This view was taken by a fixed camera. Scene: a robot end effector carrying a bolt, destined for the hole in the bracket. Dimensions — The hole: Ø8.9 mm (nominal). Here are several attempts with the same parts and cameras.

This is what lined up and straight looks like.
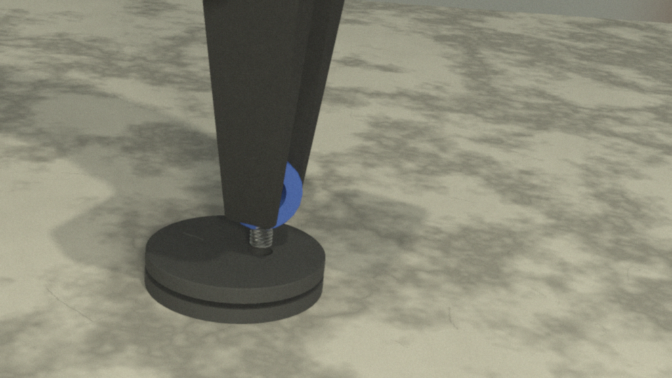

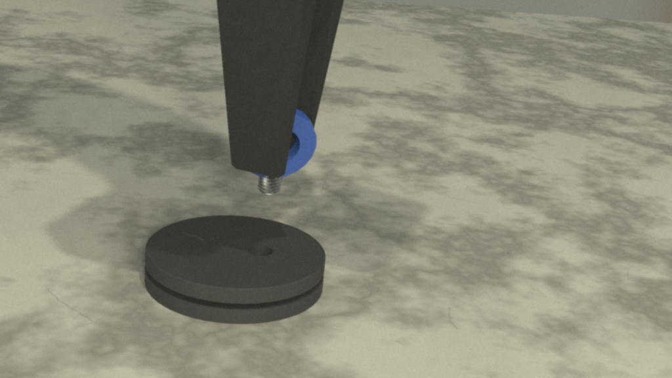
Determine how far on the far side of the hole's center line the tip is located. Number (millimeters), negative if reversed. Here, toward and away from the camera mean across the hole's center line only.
0.6
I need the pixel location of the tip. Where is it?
(268, 188)
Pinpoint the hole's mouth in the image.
(260, 250)
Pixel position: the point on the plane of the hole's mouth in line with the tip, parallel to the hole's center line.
(264, 250)

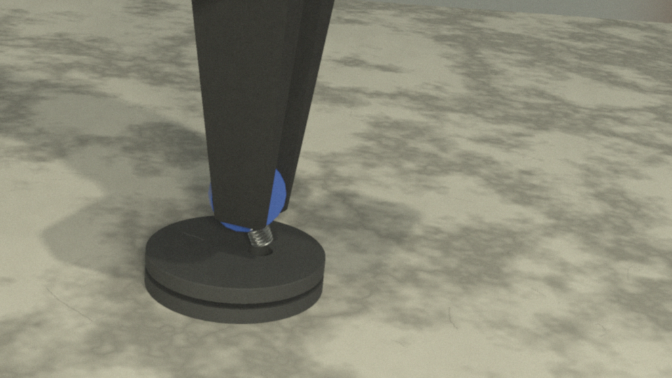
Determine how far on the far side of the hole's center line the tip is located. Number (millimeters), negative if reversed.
1.2
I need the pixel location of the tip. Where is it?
(262, 241)
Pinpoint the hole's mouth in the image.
(260, 250)
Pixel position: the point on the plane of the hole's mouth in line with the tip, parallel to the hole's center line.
(261, 249)

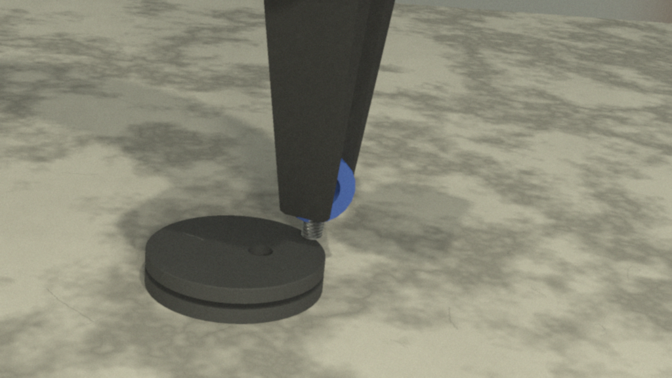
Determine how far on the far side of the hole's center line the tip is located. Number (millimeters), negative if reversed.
15.3
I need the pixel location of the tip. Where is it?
(311, 235)
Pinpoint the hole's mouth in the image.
(260, 250)
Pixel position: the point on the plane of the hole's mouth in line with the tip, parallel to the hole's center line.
(311, 237)

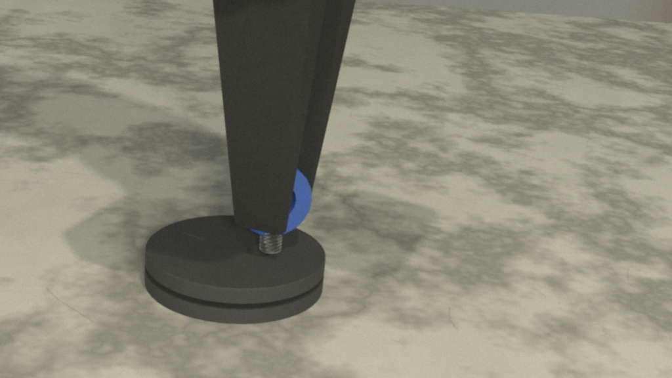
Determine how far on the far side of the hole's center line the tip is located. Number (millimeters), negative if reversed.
1.0
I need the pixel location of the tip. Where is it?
(270, 249)
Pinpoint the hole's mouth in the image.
(260, 250)
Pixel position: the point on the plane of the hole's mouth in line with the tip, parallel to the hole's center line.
(270, 250)

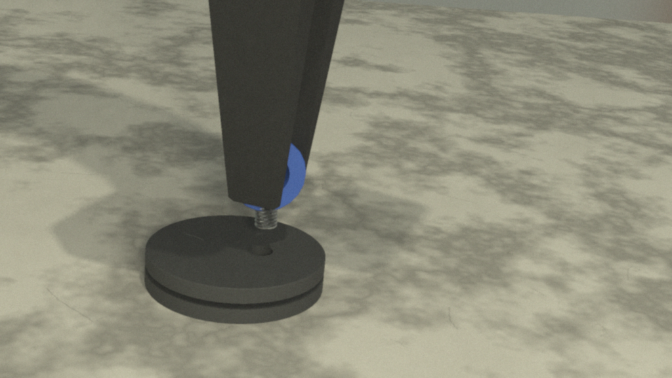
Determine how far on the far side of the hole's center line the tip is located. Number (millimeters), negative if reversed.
0.5
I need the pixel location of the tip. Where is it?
(265, 225)
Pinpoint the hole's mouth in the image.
(260, 250)
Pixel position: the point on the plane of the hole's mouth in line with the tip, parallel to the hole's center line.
(264, 250)
